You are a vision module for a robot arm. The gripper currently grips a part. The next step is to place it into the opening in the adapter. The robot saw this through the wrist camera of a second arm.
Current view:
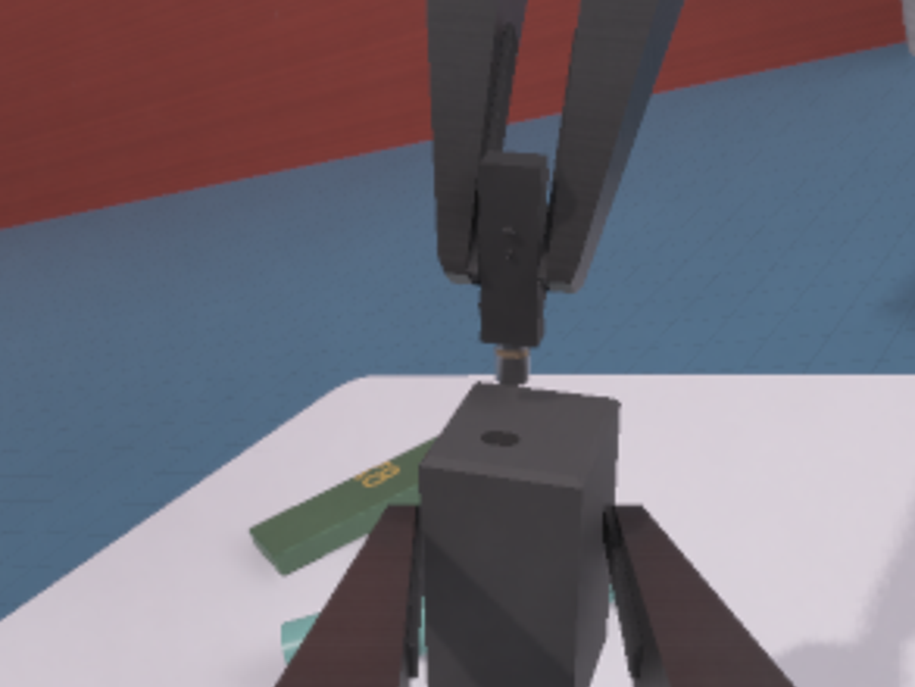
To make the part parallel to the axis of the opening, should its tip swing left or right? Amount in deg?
0°

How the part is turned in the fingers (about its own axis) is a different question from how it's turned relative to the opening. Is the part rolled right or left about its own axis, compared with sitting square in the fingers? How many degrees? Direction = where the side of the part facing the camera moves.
Can't tell exactly from this view: probably between 23° left and 19° right. A closer look or another angle would help.

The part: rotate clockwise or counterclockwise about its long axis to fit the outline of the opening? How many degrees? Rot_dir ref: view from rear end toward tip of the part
Can't tell exactly from this view: probably between 33° clockwise and 9° counterclockwise. I'd look again from closer, or from another side.

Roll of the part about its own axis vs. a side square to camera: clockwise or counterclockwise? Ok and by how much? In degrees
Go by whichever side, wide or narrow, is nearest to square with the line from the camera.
Hard to tell from this view: somewhere between 35° clockwise and 8° counterclockwise. I'd look again from closer, or from another side.

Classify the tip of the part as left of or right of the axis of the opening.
right

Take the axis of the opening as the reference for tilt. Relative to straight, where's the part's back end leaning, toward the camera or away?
It's leaning toward the camera.

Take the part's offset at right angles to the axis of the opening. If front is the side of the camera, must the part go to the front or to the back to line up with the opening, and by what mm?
To the front, 10 mm.

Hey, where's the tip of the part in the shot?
(512, 379)

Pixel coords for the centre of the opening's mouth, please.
(500, 438)

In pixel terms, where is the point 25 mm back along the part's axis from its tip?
(513, 189)

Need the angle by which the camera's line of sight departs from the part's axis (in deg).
61°

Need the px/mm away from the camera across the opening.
3.9

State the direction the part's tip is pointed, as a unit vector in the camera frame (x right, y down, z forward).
[0.02, 0.81, 0.59]

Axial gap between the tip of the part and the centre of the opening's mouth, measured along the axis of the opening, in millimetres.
3 mm

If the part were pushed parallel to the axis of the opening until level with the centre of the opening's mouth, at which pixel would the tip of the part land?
(511, 401)

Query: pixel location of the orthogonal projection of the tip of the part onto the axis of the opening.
(500, 416)
